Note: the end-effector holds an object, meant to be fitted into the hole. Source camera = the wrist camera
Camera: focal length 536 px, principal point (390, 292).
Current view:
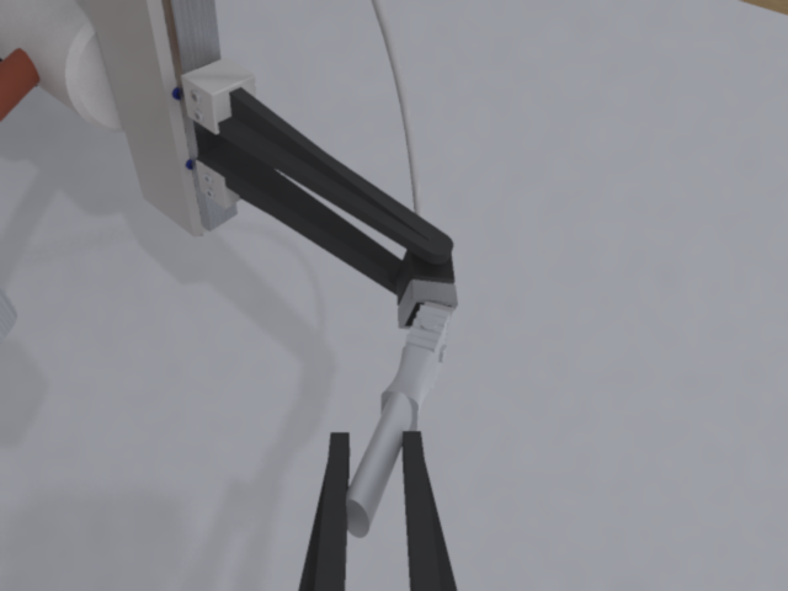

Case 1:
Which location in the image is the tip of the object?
(438, 318)
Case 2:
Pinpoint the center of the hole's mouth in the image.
(427, 316)
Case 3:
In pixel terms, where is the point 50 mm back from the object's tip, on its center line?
(386, 444)
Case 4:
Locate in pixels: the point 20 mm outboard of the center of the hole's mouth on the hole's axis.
(431, 370)
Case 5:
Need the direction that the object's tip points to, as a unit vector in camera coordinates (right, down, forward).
[0.34, -0.62, 0.71]
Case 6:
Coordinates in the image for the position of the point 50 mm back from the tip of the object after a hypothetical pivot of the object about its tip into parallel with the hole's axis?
(454, 473)
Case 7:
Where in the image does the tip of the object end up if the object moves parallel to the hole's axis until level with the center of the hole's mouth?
(438, 309)
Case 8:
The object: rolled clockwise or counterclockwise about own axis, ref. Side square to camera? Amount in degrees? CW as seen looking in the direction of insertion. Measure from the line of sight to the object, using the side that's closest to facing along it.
counterclockwise, 12°
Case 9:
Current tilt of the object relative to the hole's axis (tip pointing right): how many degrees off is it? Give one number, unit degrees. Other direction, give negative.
20
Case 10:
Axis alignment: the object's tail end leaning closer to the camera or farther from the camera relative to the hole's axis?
closer
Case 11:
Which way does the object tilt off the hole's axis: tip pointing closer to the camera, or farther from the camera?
farther
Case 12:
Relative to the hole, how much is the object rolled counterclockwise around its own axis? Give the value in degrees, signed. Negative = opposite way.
15
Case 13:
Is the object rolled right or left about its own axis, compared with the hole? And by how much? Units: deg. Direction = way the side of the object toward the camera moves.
left, 15°
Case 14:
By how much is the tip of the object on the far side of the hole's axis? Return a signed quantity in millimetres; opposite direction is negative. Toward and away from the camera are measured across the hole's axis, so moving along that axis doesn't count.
-4
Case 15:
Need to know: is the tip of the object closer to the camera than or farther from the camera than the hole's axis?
closer
